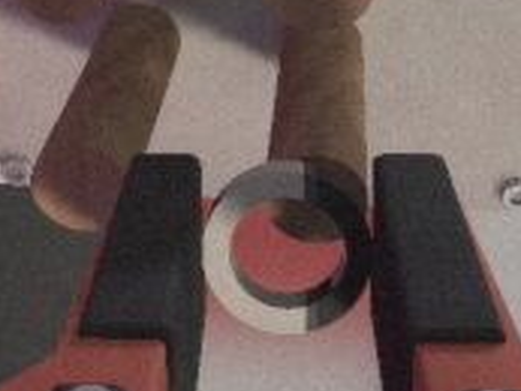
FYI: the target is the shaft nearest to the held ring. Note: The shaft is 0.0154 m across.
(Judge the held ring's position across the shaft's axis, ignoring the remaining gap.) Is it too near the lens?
No
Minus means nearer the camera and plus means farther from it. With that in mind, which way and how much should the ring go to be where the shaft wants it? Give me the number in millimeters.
-1.9 mm
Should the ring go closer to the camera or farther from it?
Closer
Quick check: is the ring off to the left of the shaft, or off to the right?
It's off to the left.
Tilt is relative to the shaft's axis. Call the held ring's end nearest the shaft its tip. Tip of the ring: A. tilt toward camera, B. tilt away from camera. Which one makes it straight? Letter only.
A
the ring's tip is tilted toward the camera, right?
no
